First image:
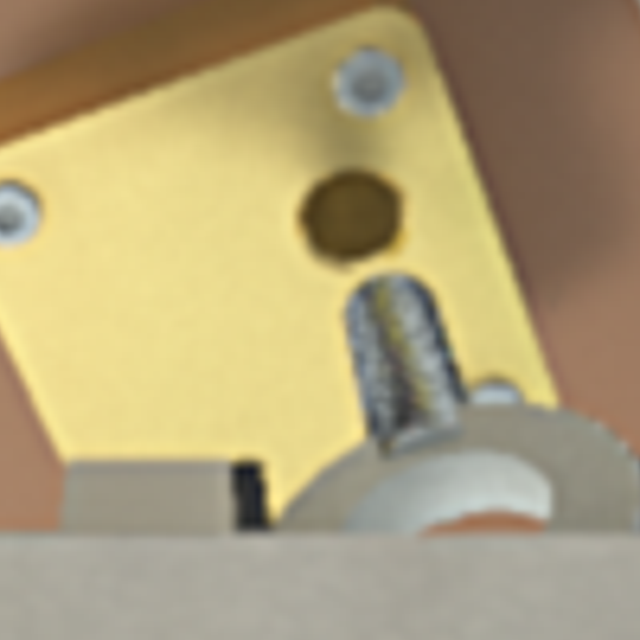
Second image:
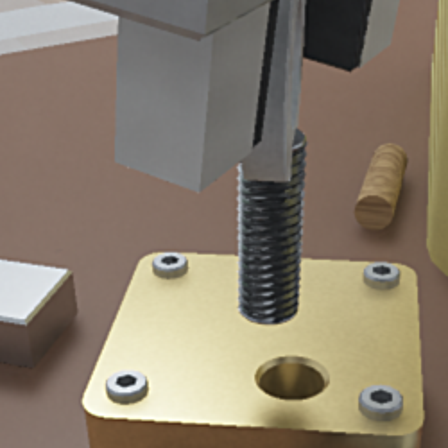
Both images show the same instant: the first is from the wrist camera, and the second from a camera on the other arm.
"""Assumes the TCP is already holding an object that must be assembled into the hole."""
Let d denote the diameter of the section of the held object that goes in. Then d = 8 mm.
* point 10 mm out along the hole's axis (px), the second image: (293,315)

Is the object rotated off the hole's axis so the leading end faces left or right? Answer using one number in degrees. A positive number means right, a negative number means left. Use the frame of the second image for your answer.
-1

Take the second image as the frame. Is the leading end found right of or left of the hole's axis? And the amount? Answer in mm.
left, 3.2 mm
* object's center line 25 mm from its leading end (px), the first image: (438,490)
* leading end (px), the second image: (268,309)
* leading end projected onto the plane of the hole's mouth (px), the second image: (268,378)
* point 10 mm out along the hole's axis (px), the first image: (367,275)
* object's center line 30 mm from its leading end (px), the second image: (274,79)
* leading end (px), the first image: (390,312)
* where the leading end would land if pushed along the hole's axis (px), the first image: (373,249)
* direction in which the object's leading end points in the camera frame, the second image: [0.00, 0.80, 0.60]
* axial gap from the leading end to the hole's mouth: 11.1 mm
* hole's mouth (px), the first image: (354,220)
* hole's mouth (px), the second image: (292,377)
